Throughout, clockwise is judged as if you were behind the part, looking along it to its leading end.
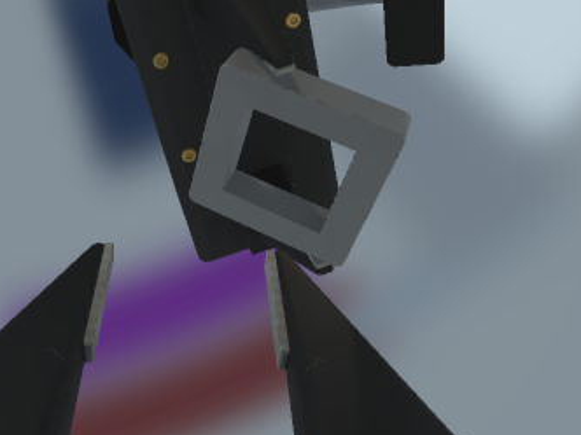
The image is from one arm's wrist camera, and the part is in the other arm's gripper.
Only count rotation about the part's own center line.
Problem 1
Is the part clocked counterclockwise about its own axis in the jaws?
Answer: Yes
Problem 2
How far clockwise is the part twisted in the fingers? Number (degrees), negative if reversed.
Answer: -27
